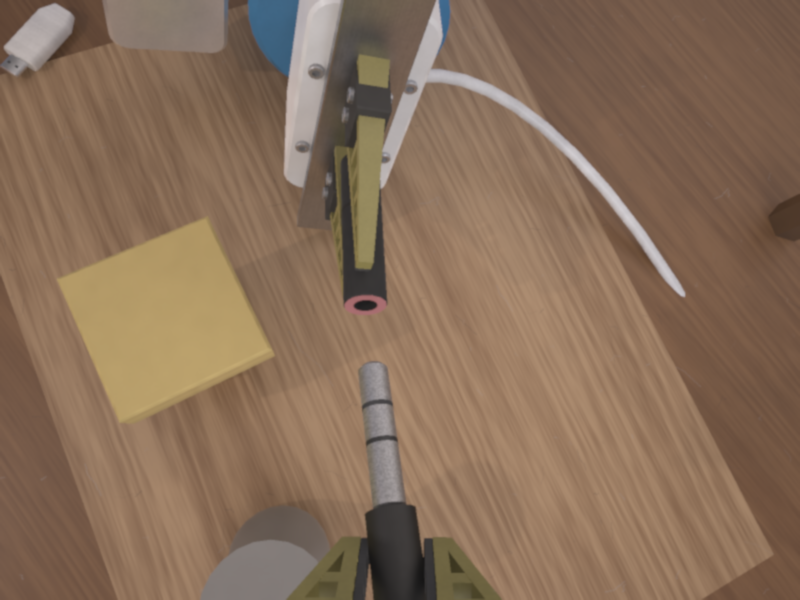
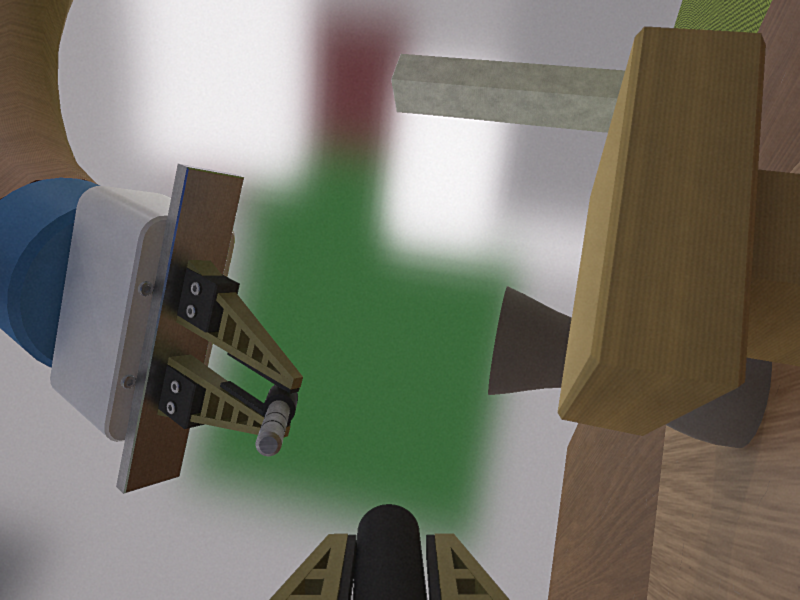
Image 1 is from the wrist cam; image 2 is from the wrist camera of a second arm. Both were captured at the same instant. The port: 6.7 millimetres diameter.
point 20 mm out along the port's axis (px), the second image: x=387, y=484
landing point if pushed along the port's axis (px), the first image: x=367, y=246
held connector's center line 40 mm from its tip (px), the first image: x=397, y=569
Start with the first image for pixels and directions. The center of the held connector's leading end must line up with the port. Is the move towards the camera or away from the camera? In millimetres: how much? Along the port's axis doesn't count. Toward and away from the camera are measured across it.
away, 29.5 mm
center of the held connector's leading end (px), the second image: x=268, y=445
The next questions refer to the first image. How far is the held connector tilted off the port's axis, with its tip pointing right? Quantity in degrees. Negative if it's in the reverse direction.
-4
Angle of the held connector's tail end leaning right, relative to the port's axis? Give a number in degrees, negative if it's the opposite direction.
4
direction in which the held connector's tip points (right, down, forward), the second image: [0.11, 0.11, -0.99]
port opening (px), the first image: x=365, y=305
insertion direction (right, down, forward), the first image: [-0.06, -0.88, 0.47]
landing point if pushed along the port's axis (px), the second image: x=239, y=506
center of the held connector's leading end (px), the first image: x=372, y=365
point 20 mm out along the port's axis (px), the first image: x=368, y=372
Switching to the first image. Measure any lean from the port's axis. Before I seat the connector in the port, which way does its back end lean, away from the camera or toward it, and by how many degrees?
Toward the camera, by 4 degrees.
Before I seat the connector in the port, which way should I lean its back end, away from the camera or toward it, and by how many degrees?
Away from the camera, by 4 degrees.
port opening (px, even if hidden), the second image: x=388, y=531
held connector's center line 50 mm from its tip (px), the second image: x=284, y=392
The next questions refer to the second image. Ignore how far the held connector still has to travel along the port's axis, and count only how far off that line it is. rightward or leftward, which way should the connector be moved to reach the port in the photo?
rightward
